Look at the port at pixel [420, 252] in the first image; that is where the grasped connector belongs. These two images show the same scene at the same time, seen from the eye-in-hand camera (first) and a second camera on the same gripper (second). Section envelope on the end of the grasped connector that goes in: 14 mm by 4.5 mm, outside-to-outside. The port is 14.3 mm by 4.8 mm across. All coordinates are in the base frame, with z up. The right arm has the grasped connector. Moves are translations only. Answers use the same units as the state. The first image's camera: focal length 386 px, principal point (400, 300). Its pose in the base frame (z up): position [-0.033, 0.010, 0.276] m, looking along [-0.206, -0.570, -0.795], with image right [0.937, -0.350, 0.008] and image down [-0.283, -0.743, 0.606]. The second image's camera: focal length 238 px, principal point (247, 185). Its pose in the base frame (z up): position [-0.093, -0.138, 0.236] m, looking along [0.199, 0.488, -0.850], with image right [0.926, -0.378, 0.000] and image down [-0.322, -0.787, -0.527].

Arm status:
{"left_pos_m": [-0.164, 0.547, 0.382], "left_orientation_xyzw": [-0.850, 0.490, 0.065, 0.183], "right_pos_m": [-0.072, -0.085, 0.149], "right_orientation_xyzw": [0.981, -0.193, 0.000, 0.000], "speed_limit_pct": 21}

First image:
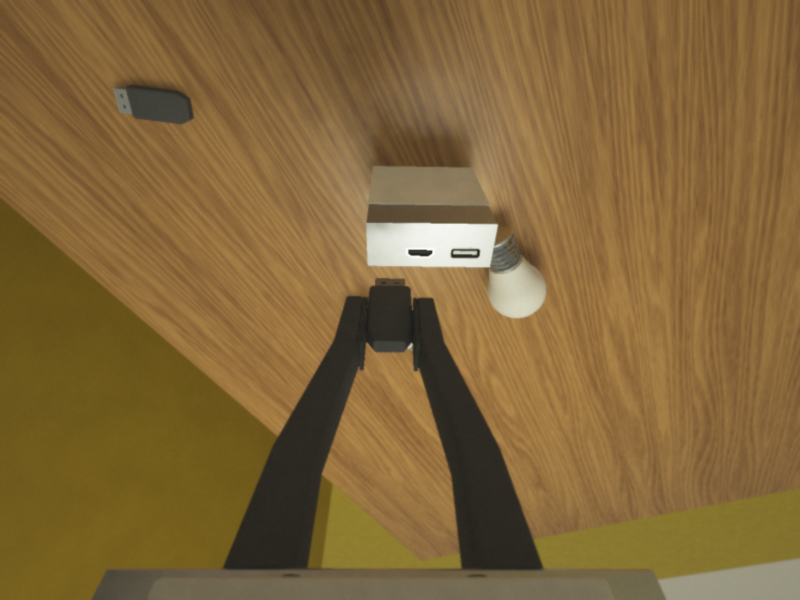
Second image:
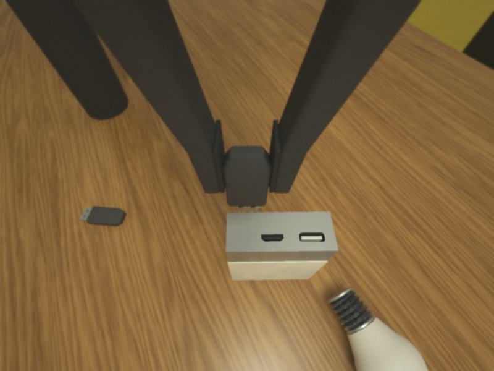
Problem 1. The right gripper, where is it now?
[-0.072, -0.085, 0.149]
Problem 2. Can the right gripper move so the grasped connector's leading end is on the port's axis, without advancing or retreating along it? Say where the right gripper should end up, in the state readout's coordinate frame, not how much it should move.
[-0.059, -0.095, 0.149]
